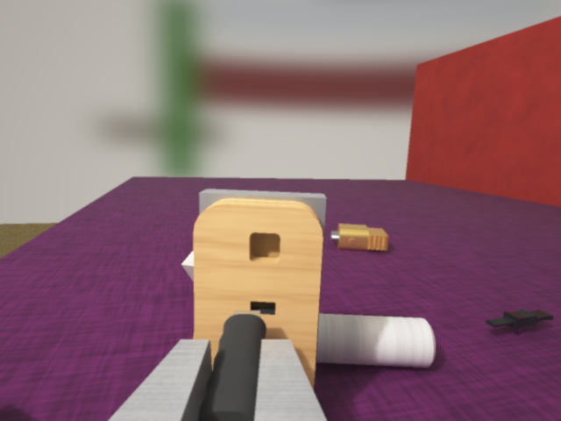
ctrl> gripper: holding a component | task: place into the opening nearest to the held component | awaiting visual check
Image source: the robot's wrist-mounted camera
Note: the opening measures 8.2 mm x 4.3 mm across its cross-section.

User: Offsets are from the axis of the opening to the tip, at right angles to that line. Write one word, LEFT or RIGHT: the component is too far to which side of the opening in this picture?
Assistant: LEFT
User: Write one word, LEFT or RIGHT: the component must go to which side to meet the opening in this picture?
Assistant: RIGHT
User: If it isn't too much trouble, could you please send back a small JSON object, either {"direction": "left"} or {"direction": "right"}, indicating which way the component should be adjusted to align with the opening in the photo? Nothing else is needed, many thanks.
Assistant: {"direction": "right"}
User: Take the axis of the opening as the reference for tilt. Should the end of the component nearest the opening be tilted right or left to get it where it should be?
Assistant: right
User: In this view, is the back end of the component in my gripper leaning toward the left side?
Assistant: No
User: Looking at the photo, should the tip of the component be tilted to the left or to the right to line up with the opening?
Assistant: To the right.
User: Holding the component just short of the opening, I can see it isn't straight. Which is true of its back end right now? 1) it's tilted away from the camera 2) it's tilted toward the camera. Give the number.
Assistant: 1
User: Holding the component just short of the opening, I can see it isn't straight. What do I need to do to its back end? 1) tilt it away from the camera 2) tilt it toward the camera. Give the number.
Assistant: 2
